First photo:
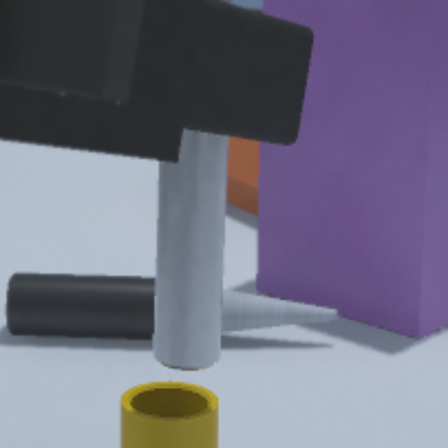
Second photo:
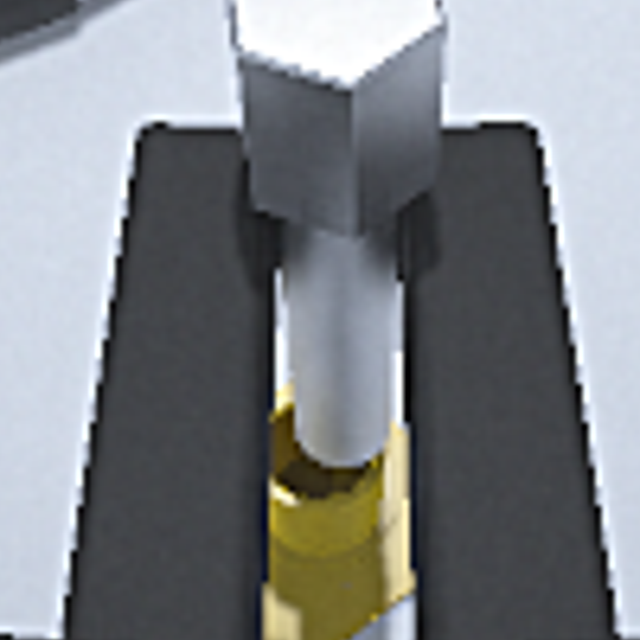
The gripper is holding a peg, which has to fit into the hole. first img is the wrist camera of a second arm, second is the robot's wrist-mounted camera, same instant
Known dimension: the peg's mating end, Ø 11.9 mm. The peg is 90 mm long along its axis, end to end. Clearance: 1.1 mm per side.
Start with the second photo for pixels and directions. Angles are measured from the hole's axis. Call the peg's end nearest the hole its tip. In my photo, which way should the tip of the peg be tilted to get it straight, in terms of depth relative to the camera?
Away from the camera
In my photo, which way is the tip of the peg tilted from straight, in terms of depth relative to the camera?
Toward the camera
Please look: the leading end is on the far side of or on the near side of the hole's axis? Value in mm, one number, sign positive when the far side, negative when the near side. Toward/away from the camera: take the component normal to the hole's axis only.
0
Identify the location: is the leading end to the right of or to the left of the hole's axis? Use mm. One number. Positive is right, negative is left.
3
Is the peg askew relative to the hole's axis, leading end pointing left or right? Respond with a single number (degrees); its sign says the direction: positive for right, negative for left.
0
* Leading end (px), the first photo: (186, 361)
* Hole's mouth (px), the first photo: (169, 400)
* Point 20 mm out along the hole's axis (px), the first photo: (170, 295)
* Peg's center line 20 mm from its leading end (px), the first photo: (190, 252)
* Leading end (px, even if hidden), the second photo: (343, 427)
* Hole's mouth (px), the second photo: (317, 447)
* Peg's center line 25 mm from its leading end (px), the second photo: (341, 346)
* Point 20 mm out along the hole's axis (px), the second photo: (314, 397)
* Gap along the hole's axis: 8 mm
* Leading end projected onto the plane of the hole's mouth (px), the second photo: (343, 446)
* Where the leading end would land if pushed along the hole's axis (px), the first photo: (186, 404)
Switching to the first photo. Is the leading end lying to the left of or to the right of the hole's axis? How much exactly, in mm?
3 mm right
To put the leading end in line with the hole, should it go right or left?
Left
